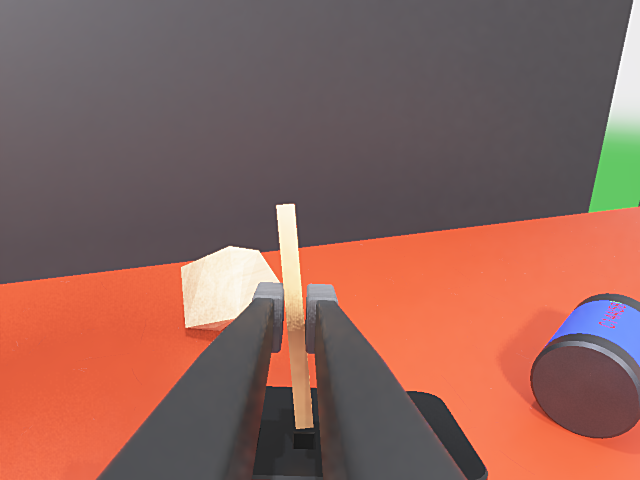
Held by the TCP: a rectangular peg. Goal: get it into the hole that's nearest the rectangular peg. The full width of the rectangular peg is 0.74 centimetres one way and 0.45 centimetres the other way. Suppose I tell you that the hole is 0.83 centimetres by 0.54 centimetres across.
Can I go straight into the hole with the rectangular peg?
Not yet. Swing the rectangular peg's tail end 7° to the right and 5° toward the viewer, pivoting on its tip. Move the rectangular peg 1.6 mm away from the viewer. Then slide it straight in.
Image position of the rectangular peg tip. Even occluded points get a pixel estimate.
[304, 422]
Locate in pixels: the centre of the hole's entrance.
[304, 440]
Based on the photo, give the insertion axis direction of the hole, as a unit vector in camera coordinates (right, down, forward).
[-0.04, 0.99, 0.10]
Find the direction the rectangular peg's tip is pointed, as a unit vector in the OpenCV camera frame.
[0.09, 1.00, 0.01]
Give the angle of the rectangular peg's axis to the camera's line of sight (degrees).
69
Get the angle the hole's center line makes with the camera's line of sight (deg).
62
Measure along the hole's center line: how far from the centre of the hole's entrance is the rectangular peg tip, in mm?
5.6 mm
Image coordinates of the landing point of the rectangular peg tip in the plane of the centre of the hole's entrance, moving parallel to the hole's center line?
[303, 443]
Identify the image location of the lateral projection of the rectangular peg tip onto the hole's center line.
[305, 419]
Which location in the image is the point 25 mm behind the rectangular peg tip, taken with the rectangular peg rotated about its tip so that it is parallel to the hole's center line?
[308, 329]
